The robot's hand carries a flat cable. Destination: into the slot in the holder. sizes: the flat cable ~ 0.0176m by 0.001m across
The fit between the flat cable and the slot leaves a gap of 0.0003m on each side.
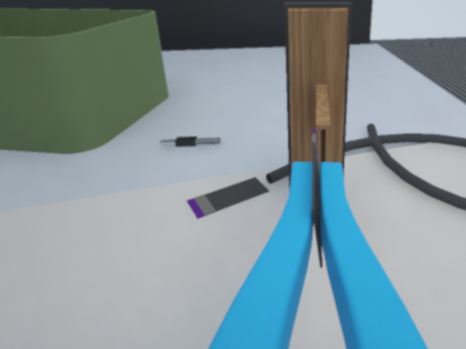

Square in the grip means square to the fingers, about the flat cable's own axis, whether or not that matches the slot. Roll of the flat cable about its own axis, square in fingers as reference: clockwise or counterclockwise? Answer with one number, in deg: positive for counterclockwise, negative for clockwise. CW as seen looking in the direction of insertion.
7

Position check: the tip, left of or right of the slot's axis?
left

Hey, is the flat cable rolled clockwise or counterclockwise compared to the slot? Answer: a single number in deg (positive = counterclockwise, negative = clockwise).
7

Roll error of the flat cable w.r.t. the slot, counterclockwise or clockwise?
counterclockwise

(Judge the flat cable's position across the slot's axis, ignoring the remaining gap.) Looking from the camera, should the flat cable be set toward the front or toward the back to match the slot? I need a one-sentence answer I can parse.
It should be set toward the back.

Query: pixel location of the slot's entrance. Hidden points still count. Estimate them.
(322, 152)

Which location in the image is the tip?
(316, 151)

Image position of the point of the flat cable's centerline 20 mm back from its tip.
(317, 185)

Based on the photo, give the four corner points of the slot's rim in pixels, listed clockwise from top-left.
(320, 129), (325, 129), (324, 174), (320, 174)

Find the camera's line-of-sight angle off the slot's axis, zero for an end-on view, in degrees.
29

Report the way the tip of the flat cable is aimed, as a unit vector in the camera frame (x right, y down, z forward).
[0.03, -0.41, 0.91]

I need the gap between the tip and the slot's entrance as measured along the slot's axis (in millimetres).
4.7

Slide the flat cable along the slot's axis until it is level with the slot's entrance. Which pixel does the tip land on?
(316, 144)

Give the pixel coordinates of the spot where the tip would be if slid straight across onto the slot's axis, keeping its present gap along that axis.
(323, 159)
